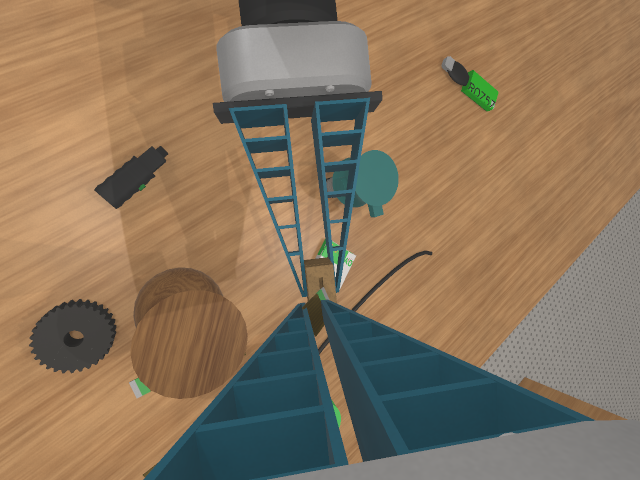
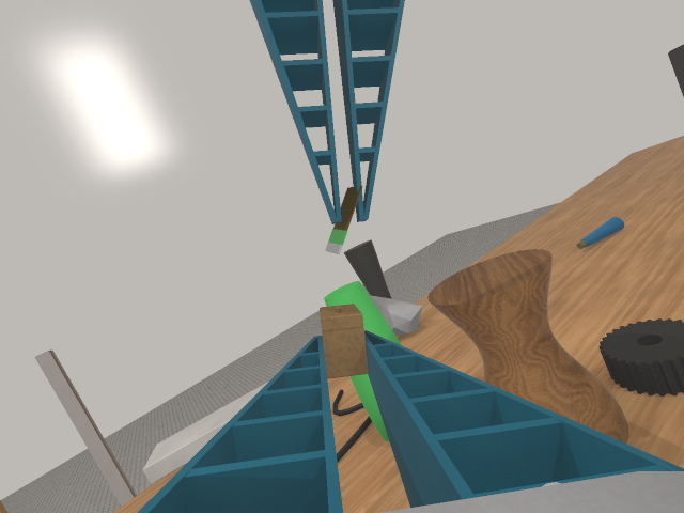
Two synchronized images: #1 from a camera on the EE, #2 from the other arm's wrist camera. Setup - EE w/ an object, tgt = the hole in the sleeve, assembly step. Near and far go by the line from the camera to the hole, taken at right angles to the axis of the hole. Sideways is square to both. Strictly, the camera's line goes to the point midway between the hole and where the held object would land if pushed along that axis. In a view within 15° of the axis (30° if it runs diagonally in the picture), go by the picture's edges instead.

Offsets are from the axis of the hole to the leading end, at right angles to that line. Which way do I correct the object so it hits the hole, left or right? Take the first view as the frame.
left
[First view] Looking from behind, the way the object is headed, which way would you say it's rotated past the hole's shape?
Counterclockwise.
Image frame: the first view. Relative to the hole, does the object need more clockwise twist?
Yes.
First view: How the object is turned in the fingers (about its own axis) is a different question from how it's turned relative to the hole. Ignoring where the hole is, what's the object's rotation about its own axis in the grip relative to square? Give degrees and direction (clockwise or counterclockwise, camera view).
19° counterclockwise
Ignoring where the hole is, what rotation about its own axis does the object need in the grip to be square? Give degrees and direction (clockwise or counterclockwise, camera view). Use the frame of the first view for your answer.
19° clockwise
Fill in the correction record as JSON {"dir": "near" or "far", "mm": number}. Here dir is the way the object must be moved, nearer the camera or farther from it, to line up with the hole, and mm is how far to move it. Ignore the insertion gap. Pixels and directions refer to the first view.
{"dir": "far", "mm": 1.7}
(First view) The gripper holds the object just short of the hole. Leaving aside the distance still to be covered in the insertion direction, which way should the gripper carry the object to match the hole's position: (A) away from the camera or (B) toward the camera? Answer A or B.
A
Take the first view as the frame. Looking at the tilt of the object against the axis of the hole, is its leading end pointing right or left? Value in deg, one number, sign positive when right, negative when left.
+24
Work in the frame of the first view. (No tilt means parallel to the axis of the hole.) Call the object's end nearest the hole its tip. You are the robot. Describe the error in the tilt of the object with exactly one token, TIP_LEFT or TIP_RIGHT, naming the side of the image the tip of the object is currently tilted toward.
TIP_RIGHT
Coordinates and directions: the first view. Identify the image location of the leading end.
(328, 299)
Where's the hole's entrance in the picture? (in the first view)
(321, 290)
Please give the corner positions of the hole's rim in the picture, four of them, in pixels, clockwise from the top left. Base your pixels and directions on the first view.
(318, 278), (322, 277), (325, 302), (321, 303)
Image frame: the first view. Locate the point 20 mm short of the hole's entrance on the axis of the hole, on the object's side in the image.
(326, 300)
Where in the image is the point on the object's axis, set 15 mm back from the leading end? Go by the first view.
(319, 310)
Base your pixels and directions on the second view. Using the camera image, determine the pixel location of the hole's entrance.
(339, 309)
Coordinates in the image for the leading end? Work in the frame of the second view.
(332, 252)
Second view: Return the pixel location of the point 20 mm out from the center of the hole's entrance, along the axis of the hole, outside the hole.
(334, 263)
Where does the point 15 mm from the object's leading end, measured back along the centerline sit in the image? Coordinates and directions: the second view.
(343, 218)
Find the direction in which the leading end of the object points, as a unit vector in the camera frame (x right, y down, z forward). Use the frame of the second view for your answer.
[-0.33, 0.94, -0.01]
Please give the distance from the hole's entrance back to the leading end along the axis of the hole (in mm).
24.5
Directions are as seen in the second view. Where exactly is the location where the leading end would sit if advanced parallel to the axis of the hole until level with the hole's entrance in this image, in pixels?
(337, 310)
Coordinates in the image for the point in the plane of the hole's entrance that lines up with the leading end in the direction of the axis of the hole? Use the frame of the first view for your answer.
(322, 287)
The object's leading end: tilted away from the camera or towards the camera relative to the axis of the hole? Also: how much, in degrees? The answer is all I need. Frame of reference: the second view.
2 deg towards
